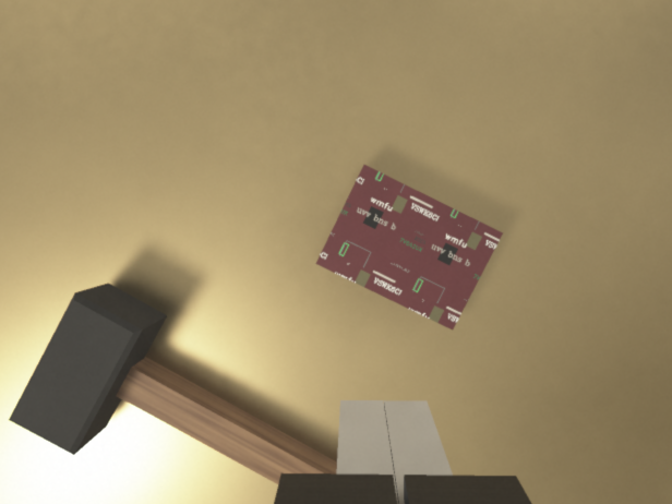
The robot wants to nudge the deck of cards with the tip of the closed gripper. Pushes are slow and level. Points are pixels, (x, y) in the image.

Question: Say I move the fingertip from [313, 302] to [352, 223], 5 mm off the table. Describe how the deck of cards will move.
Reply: It slides, and turns clockwise by about 35° (seen from above).
